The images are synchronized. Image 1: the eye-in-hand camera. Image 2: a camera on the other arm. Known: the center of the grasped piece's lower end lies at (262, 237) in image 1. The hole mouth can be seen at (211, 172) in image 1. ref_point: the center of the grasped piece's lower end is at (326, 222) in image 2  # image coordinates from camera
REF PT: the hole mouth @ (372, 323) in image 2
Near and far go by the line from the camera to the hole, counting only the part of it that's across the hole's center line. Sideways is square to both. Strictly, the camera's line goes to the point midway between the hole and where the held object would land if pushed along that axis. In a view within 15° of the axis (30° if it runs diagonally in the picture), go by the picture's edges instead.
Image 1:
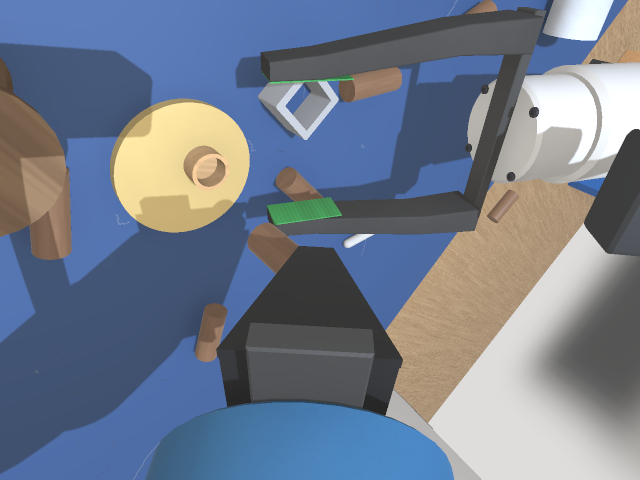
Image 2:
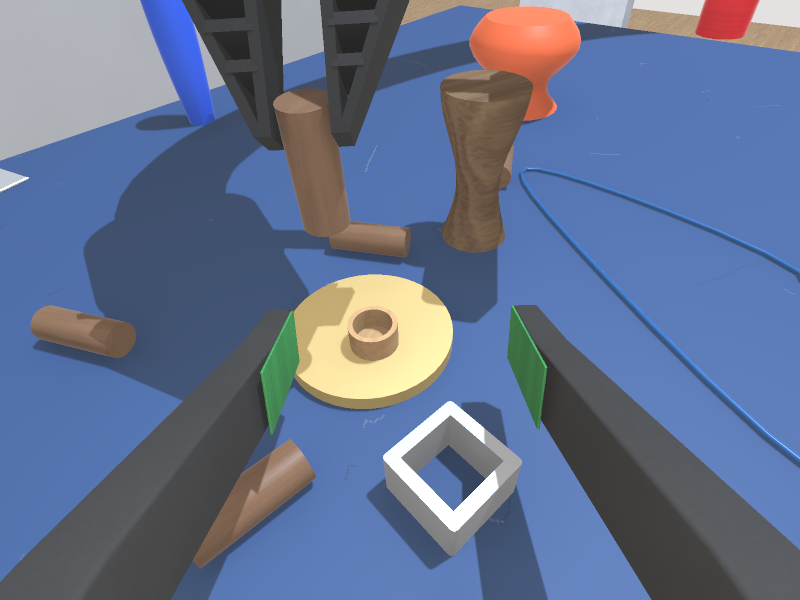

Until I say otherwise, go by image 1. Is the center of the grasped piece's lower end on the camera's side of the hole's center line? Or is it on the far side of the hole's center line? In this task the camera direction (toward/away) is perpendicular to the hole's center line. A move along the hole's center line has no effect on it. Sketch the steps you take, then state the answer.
Image 1: tip at (262, 237), hole at (211, 172)
Image 2: tip at (326, 222), hole at (372, 323)
Let g be the gap along the axis, d the offset away from image 1's camera, and s the offset downward in image 1
s ≈ 5.6 mm
In image 1 it looks 32.3 mm out along the axis: 0.57 g + 0.82 d - 0.02 s = 32.3
In image 2 it looks 31.7 mm out along the axis: 0.7 g - 0.34 d + 0.63 s = 31.7
Solving: g = 44.4 mm, d = 8.6 mm
So: far side
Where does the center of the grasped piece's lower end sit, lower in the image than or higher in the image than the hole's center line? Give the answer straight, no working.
lower
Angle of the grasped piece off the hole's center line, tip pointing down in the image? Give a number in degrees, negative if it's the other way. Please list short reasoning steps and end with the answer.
Tip at (262, 237)
10 mm back along its center line: (276, 250)
If it were straight, that would be at (275, 250)
The difference has a component of 1.1 px up in the image
At about 2.51 px/mm, that's 1.1 / 2.51 = 0.4 mm
Its back end leans asin(0.4 / 10) = 2° that way, so its tip points down in the image
So: +2
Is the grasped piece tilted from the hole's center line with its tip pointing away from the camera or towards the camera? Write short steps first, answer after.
Tip at (262, 237)
10 mm back along its center line: (276, 250)
If it were straight, that would be at (275, 250)
The difference has a component of 0.7 px away from the camera
At about 1.67 px/mm, that's 0.7 / 1.67 = 0.4 mm
Its back end leans asin(0.4 / 10) = 2° that way, so its tip points towards the camera
So: towards
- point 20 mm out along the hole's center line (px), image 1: (231, 190)
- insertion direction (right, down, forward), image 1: [-0.60, -0.50, 0.62]
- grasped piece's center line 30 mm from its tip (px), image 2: (307, 126)
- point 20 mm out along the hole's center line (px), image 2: (367, 281)
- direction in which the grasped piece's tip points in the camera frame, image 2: [0.05, 0.69, 0.73]
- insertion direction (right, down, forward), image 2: [0.04, 0.73, 0.68]
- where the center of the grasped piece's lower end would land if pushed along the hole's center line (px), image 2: (344, 324)
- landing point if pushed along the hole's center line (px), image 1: (214, 191)
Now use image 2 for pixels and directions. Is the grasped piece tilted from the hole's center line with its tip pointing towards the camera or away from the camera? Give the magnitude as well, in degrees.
away, 3 degrees
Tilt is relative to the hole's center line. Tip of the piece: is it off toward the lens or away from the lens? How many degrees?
Away from the lens, 3°
